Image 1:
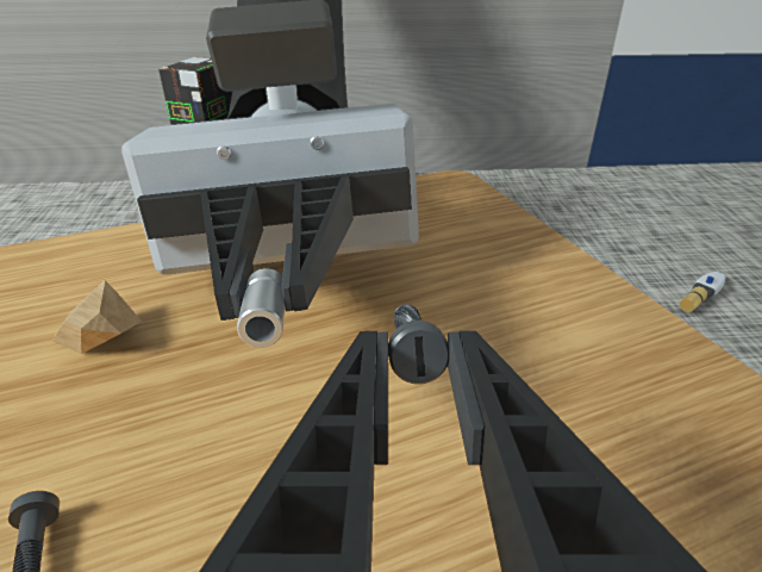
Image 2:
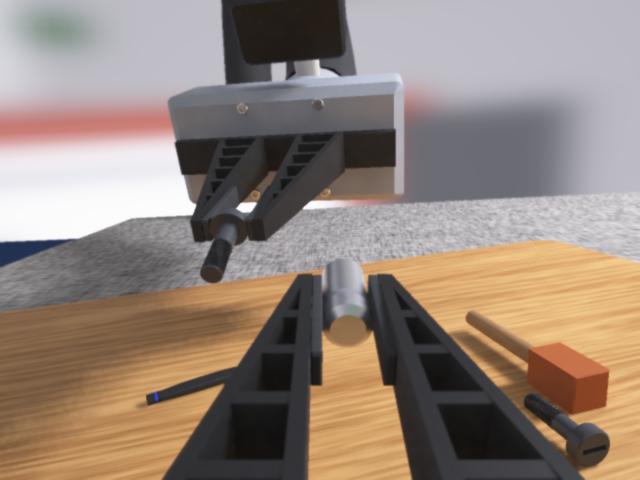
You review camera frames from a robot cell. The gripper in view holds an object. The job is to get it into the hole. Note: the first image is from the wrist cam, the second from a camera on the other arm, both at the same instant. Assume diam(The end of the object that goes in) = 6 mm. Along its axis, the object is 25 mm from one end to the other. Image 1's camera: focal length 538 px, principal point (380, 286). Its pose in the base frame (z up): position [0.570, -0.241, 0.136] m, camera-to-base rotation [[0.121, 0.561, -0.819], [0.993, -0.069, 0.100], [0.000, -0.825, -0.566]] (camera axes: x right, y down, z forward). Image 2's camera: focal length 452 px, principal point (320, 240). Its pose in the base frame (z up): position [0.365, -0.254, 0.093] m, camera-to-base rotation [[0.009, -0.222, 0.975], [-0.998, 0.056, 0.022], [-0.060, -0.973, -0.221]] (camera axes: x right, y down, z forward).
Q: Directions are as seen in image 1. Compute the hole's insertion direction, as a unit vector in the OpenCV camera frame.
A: [-0.12, -0.43, 0.90]
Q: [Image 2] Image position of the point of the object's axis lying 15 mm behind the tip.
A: (224, 241)
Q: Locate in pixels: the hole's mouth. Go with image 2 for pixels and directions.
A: (342, 276)
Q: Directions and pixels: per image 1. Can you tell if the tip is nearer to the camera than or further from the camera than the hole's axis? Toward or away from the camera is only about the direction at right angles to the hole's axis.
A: Nearer
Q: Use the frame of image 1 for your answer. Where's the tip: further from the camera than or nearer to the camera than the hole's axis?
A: Nearer
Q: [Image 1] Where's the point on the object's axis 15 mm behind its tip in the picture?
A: (413, 338)
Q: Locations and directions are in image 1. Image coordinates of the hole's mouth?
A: (260, 329)
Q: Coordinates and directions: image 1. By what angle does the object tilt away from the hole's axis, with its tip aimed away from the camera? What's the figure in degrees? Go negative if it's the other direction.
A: 12
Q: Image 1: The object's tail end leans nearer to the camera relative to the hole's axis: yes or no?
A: Yes
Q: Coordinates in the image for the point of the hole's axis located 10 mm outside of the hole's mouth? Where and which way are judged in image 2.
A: (340, 260)
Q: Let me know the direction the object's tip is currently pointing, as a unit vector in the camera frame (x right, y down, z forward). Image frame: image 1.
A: [-0.05, -0.24, 0.97]
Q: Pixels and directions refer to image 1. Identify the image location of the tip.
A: (406, 316)
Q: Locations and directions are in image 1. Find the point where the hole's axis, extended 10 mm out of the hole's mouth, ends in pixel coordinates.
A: (256, 352)
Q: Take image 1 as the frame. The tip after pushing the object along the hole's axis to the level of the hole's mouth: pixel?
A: (404, 312)
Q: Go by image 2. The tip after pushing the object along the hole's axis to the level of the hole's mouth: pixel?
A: (209, 278)
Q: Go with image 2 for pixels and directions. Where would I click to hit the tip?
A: (210, 274)
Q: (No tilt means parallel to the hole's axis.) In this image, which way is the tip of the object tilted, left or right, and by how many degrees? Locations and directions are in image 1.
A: Right, 3 degrees
